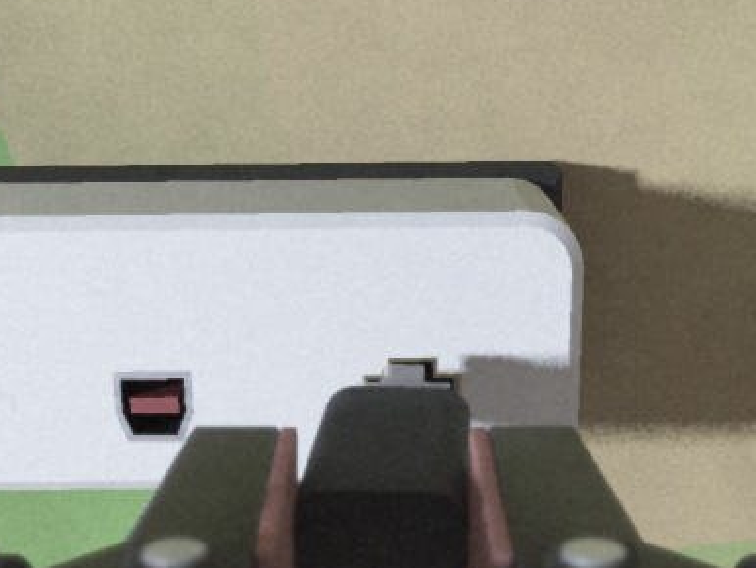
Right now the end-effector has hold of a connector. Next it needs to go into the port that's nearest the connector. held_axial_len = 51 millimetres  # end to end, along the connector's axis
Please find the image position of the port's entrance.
(412, 404)

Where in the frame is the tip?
(403, 407)

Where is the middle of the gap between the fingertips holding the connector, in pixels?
(383, 512)

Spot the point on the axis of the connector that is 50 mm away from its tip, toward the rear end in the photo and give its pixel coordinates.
(379, 554)

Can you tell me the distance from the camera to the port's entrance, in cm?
20.2 cm

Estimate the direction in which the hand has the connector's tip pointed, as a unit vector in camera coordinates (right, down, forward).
[0.06, -0.36, 0.93]

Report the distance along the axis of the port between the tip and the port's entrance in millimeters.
11.2 mm

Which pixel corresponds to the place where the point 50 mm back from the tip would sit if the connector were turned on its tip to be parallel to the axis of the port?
(410, 556)

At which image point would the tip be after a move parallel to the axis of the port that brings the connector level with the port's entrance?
(402, 383)

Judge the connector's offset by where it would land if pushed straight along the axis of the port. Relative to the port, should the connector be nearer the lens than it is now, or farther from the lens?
Farther

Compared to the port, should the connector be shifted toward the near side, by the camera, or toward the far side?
Toward the far side, 2.9 mm.

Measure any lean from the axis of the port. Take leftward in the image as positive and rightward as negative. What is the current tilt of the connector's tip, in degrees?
-3°

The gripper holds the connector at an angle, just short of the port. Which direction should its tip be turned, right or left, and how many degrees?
Left, 3 degrees

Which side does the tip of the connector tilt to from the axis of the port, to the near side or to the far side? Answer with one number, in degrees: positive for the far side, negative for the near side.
0
